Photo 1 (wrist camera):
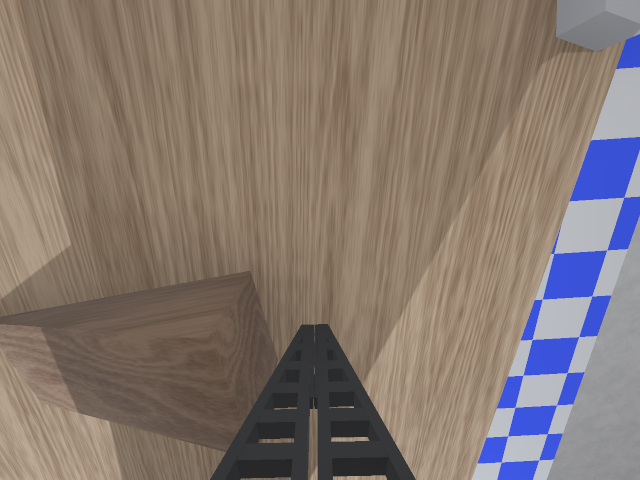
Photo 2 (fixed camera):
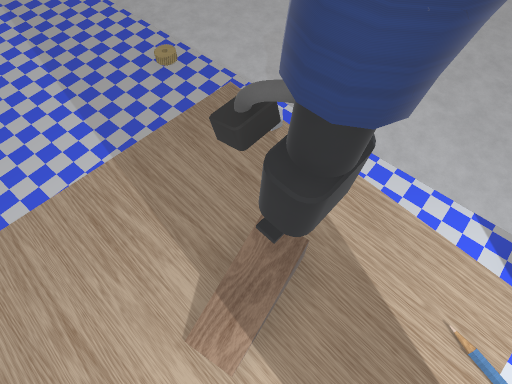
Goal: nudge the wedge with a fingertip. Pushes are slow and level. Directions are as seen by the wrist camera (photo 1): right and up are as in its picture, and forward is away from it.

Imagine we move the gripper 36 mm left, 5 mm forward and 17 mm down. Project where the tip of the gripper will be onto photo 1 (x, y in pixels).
(226, 366)

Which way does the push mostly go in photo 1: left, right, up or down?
left

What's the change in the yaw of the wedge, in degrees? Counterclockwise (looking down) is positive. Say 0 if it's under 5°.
-12
